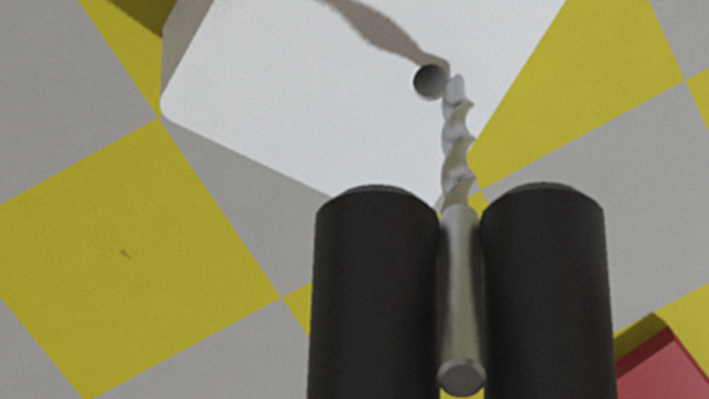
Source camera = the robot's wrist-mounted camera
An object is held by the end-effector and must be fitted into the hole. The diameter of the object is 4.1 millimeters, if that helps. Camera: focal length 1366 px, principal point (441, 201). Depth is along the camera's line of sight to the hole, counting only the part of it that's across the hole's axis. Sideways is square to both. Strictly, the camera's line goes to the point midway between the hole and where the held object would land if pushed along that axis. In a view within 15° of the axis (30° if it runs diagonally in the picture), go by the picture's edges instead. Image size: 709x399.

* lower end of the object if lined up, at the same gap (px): (432, 86)
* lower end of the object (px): (457, 88)
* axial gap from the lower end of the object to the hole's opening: 1.7 mm

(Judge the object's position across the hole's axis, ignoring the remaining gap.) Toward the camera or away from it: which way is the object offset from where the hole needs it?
Away
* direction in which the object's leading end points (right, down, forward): [0.01, -0.45, 0.89]

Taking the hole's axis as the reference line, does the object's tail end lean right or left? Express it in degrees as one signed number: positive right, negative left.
-9

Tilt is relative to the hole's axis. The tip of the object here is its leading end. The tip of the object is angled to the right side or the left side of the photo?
It is angled to the right side.
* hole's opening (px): (430, 82)
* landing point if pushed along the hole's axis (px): (455, 84)
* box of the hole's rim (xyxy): [413, 65, 448, 98]
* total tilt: 10°
